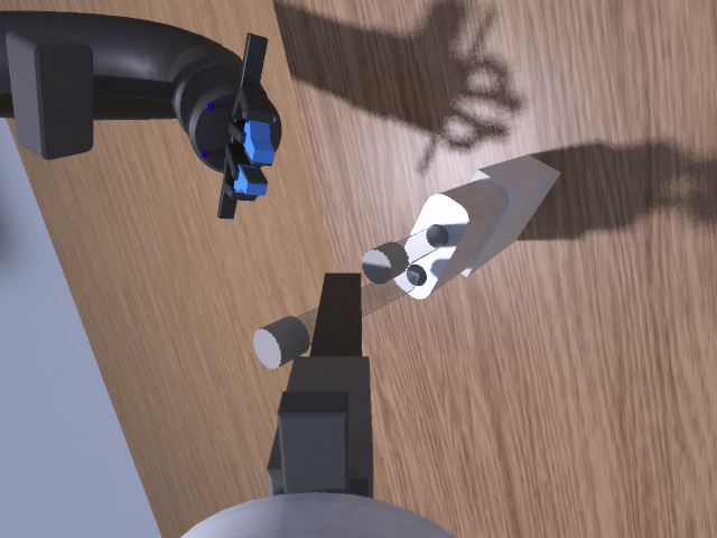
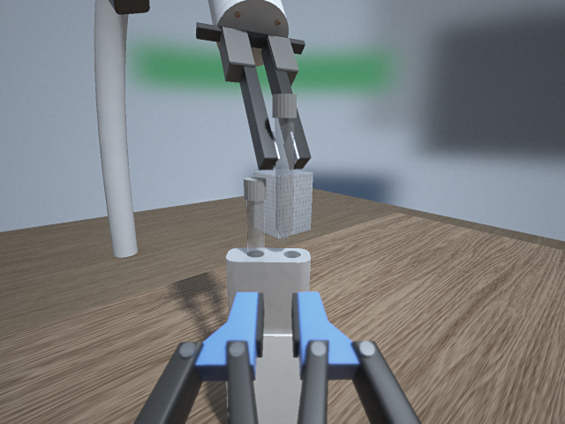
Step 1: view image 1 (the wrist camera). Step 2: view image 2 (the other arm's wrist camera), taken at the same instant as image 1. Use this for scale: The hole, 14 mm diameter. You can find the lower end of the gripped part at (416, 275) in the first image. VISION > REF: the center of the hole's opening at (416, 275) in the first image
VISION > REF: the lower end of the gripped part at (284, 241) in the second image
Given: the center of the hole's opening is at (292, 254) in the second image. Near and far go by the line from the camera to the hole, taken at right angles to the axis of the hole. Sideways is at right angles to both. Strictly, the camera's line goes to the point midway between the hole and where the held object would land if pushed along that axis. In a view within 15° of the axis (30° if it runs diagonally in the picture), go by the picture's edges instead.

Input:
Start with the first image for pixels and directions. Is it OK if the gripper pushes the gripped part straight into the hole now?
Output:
No. Swing the gripped part's rear end 3° toward the bottom of the picture, pivoting on its tip. Move the gripped part 6.8 mm further from the camera. Then guide it straight in.
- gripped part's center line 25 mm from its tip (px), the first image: (391, 288)
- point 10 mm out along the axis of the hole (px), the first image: (407, 280)
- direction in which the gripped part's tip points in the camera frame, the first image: [0.63, -0.25, 0.74]
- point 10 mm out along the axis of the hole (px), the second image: (292, 242)
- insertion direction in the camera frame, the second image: [-0.01, 0.96, 0.27]
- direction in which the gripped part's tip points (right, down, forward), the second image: [0.00, 0.95, 0.31]
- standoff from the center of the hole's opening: 9.9 mm
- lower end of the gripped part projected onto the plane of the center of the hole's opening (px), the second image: (284, 252)
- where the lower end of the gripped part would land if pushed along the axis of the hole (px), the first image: (424, 270)

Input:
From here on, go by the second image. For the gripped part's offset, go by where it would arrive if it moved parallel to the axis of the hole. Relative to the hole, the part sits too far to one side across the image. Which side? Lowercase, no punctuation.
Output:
left

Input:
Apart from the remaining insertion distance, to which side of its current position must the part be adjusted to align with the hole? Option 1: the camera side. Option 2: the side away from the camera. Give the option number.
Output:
1

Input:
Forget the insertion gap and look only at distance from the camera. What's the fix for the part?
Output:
Move it toward the camera.
